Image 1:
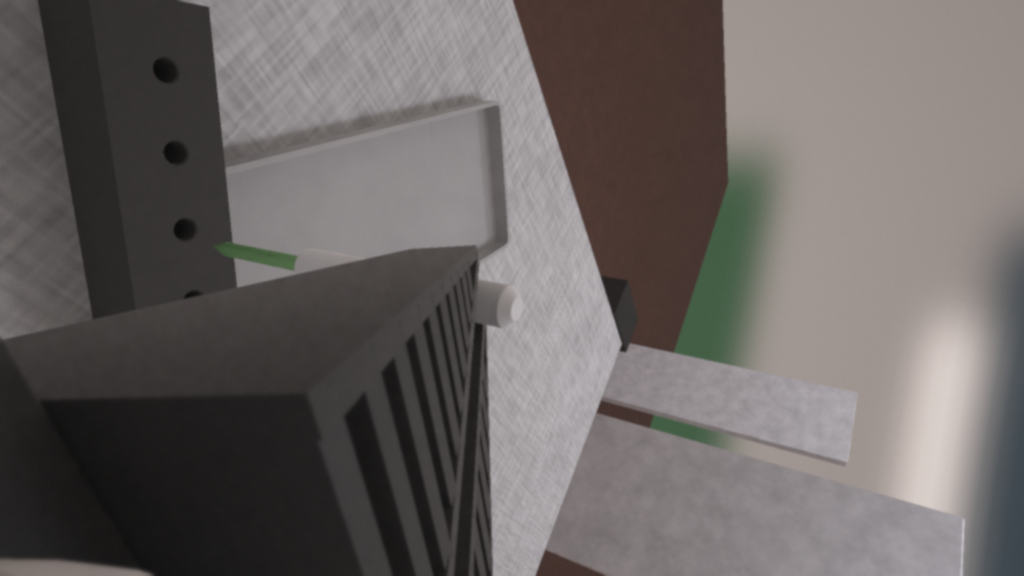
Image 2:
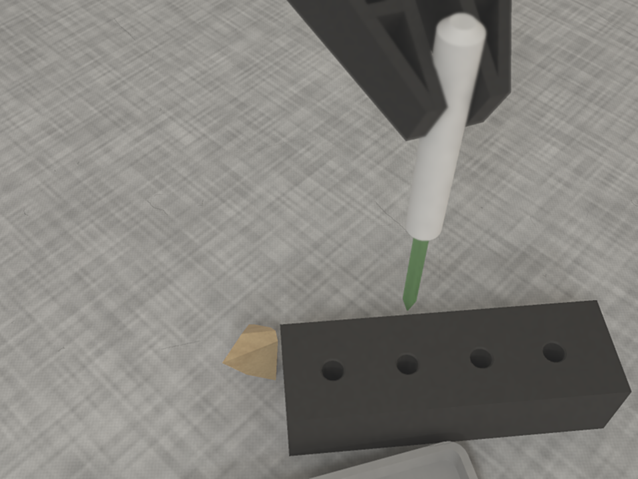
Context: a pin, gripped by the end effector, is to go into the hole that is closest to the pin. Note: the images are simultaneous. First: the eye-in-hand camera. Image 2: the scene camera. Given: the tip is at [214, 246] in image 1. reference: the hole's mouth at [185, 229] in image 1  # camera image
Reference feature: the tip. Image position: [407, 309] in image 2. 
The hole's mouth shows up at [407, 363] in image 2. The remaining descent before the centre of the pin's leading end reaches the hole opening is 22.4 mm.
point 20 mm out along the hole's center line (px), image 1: [226, 237]
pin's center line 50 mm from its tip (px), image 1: [342, 273]
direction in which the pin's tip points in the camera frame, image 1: [-0.86, -0.16, 0.48]
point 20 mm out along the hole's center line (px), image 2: [414, 330]
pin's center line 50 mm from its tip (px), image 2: [429, 195]
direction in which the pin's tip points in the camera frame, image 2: [-0.01, 0.61, 0.80]
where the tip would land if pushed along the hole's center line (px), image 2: [400, 348]
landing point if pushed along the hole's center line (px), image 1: [168, 236]
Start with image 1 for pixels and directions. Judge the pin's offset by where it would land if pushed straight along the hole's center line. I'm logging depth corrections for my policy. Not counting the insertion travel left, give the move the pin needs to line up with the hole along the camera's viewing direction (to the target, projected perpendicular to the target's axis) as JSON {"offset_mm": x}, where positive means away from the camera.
{"offset_mm": 4.7}
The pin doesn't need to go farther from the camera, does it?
Yes, it does.
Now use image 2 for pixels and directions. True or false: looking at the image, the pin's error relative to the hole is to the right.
False
